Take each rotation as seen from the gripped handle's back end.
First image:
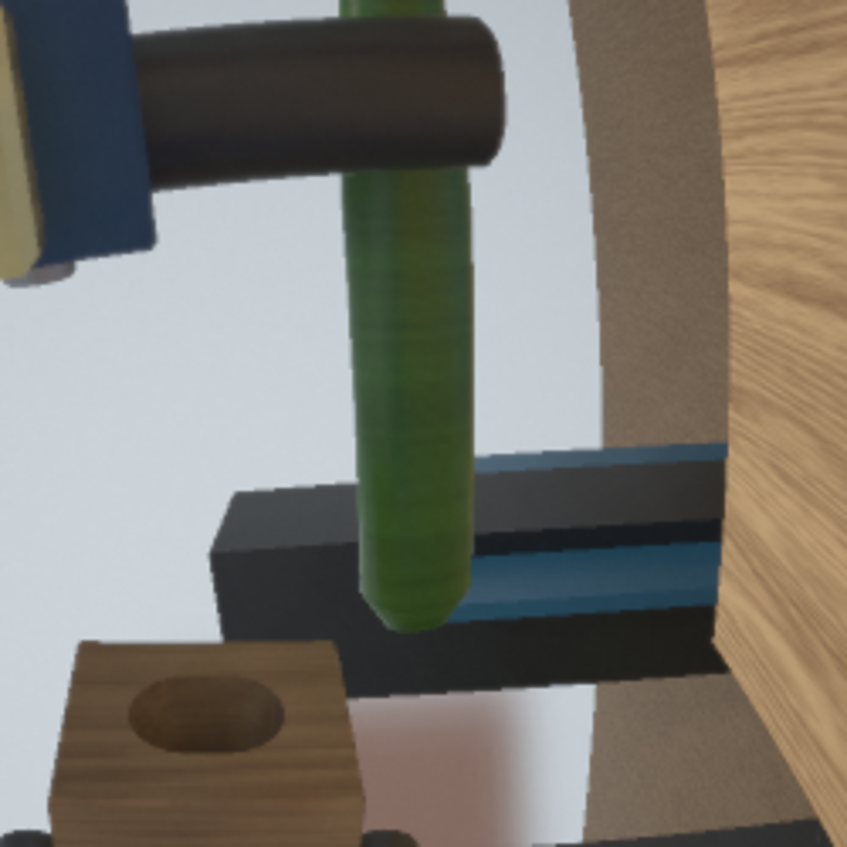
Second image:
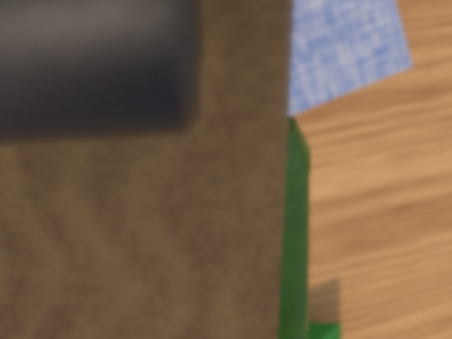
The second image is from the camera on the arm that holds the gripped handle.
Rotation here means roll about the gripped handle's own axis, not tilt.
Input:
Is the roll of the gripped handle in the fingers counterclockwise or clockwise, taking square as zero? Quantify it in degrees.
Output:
4° counterclockwise
